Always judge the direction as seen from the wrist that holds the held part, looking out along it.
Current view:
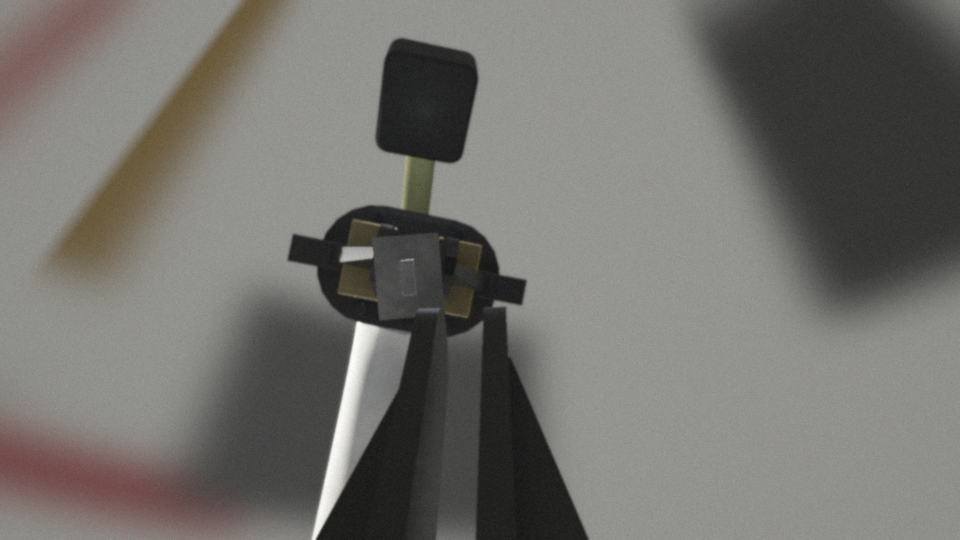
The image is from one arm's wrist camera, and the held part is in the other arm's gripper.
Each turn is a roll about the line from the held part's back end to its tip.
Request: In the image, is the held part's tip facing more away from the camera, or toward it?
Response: Toward
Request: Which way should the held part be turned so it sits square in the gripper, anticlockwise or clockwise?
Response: Anticlockwise
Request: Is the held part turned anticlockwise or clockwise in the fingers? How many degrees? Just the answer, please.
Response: 16 deg clockwise
